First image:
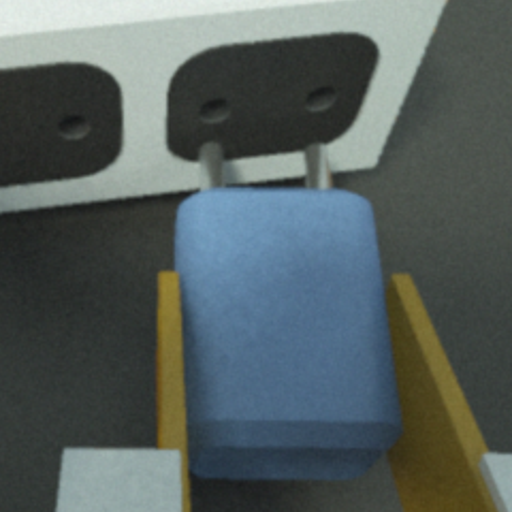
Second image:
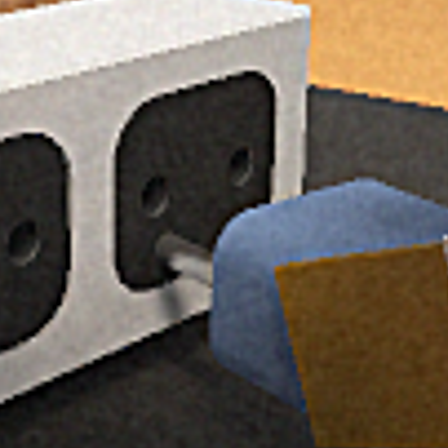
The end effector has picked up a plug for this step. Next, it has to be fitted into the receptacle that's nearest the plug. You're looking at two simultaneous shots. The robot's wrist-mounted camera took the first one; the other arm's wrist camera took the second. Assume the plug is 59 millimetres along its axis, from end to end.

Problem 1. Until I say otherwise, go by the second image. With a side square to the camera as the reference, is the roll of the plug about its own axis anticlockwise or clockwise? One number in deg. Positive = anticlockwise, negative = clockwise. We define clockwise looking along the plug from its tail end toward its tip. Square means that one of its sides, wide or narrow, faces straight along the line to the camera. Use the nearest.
31

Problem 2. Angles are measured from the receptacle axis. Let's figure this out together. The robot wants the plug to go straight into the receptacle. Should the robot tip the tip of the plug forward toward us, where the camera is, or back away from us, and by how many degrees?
Forward toward us, 8 degrees.

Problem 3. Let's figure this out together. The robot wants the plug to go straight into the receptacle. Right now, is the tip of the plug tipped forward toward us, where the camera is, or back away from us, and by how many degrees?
Back away from us, 8 degrees.

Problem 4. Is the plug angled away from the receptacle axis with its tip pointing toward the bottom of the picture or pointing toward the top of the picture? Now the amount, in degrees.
up, 5°

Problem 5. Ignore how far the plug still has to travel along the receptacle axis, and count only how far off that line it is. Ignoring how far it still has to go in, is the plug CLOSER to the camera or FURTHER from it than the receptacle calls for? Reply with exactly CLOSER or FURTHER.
FURTHER
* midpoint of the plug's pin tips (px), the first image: (263, 149)
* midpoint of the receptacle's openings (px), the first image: (268, 105)
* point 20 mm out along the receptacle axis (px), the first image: (294, 196)
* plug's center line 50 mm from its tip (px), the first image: (280, 406)
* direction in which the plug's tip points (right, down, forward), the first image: [0.01, -0.91, 0.42]
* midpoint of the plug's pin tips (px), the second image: (215, 232)
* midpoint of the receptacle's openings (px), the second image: (199, 180)
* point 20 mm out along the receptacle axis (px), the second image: (310, 213)
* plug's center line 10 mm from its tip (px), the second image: (261, 253)
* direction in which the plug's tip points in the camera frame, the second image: [-0.60, -0.29, 0.75]
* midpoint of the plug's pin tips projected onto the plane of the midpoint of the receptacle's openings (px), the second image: (195, 225)
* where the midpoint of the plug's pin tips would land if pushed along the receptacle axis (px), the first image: (258, 132)
